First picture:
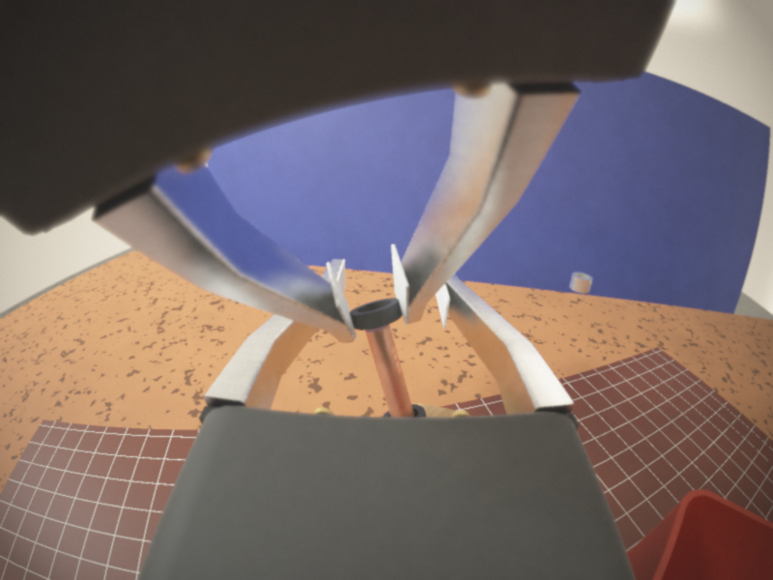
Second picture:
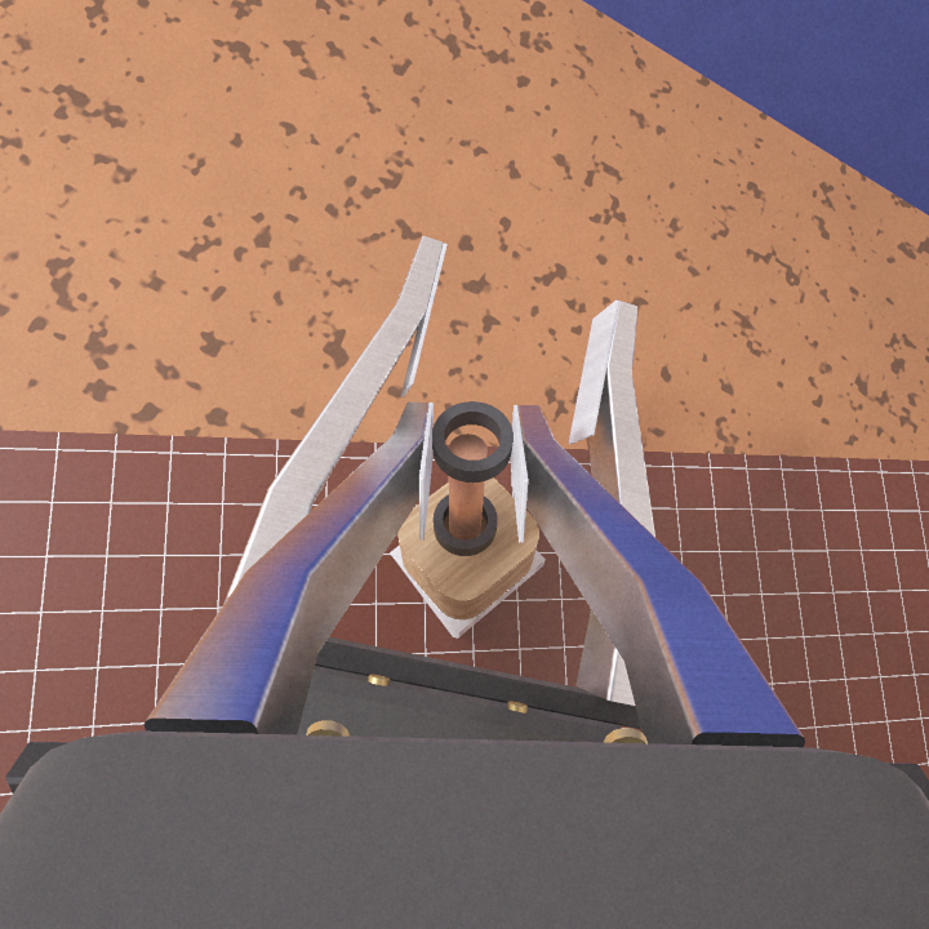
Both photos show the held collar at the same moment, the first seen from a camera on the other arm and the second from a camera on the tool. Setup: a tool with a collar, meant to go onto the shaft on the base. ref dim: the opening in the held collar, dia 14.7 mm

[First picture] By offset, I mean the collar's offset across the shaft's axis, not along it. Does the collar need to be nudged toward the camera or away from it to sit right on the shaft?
Away from it
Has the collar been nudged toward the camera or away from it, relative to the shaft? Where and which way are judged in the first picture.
Toward it
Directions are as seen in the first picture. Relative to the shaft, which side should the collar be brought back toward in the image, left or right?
Left
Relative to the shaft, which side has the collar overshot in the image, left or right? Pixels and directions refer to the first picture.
Right
